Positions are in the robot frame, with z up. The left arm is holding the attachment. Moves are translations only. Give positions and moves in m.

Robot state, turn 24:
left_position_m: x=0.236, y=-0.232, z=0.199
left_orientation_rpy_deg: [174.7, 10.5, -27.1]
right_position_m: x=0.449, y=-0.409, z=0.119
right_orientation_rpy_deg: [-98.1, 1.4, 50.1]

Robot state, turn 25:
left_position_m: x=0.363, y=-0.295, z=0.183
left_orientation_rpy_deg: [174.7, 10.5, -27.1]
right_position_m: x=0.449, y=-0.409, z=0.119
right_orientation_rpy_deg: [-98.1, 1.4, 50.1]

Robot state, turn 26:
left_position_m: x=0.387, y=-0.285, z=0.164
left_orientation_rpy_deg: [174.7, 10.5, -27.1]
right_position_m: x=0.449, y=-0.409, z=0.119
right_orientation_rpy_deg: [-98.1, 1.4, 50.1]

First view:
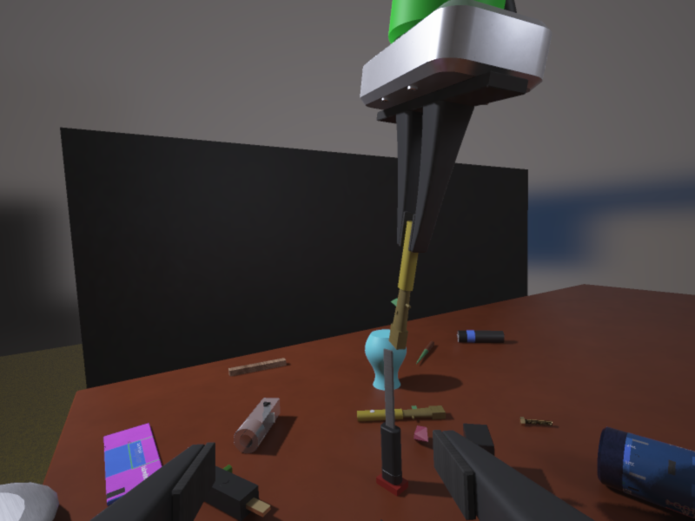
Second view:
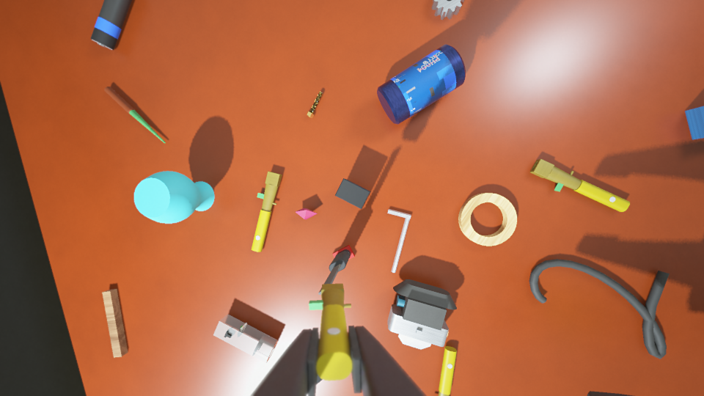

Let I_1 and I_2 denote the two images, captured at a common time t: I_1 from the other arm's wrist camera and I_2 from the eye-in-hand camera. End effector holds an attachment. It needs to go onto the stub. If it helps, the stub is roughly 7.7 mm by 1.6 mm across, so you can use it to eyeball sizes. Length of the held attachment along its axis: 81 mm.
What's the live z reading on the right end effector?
0.119 m
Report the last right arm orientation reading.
[-98.1, 1.4, 50.1]
